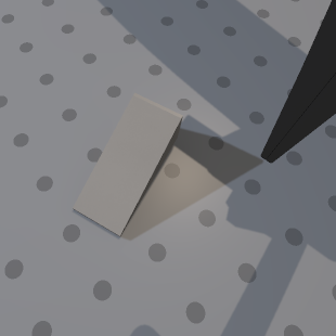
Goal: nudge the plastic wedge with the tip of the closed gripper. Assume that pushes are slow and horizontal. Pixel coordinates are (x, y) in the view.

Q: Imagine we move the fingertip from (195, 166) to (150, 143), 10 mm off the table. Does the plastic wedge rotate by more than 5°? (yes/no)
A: yes
